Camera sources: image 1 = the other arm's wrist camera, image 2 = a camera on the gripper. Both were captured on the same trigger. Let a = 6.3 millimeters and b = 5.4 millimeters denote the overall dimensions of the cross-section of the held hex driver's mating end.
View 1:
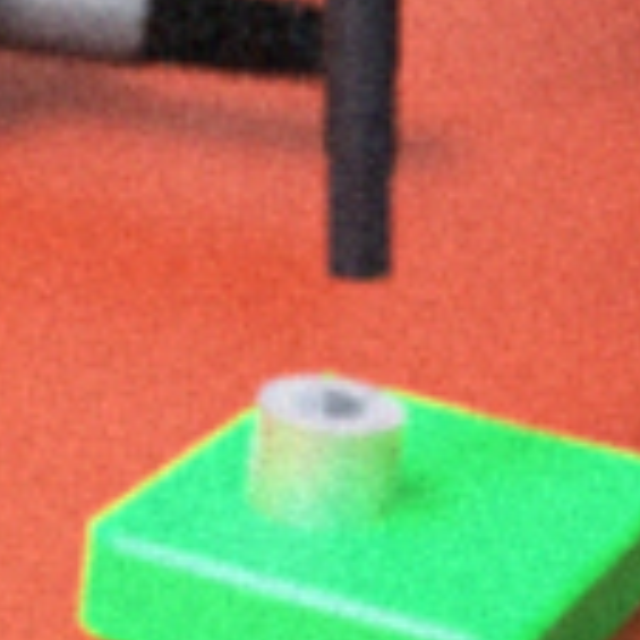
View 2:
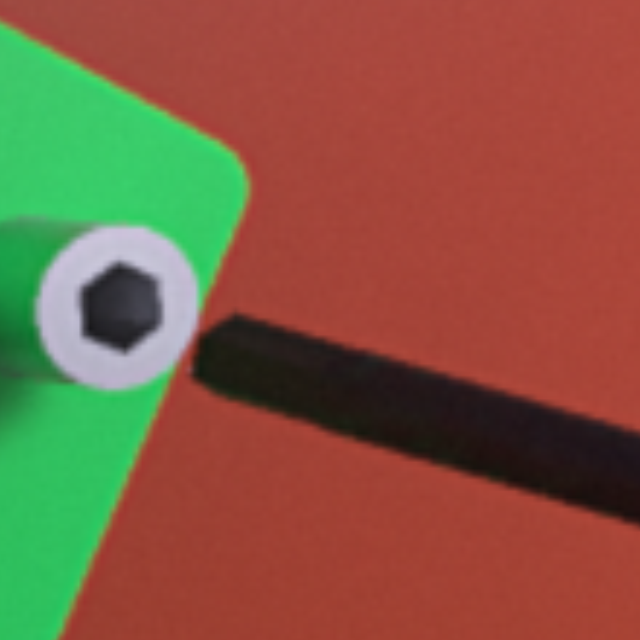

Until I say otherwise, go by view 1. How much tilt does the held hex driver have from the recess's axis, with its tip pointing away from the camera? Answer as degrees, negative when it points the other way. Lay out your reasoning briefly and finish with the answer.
If it were straight, the held hex driver would be seen about 71° from end-on
It's seen about 81° from end-on
Its back end leans 81 - 71 = 10° farther from the camera, so its tip points closer to the camera
Answer: -10

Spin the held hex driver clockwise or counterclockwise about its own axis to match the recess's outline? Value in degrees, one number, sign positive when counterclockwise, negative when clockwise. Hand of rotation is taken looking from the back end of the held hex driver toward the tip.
+7

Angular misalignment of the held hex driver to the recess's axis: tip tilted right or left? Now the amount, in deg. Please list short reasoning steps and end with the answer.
Tip at (359, 277)
20 mm back along its center line: (361, 30)
If it were straight, that would be at (390, 39)
The difference has a component of 29.7 px left
At about 12.54 px/mm, that's 29.7 / 12.54 = 2.4 mm
Its back end leans asin(2.4 / 20) = 7° that way, so its tip points right
Answer: 7 deg right

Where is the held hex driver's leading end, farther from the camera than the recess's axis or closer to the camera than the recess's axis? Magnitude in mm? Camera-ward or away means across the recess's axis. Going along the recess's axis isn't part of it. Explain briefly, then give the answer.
View 1: tip at (359, 277), recess at (332, 404)
View 2: tip at (221, 352), recess at (121, 307)
Let g be the gap along the axis, d the offset away from view 1's camera, and s the offset to the right in view 1
s ≈ 0.8 mm
In view 1 it looks 10.3 mm out along the axis: 0.94 g + 0.35 d = 10.3
In view 2 it looks 2.4 mm across the axis (down is positive): 1.0 d + 0.08 s = 2.4
Solving: g = 10.1 mm, d = 2.3 mm
Answer: 2.3 mm farther
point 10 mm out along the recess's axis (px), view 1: (347, 287)
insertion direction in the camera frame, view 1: [-0.12, 0.97, 0.22]
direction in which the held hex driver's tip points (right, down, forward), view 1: [-0.01, 1.00, 0.05]
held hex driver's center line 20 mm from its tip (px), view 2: (474, 429)
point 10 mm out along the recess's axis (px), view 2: (232, 320)
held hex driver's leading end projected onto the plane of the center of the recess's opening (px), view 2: (107, 338)
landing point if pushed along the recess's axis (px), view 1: (344, 396)

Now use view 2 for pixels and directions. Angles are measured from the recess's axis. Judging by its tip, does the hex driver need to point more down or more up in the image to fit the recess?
down

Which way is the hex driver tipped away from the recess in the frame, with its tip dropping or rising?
rising
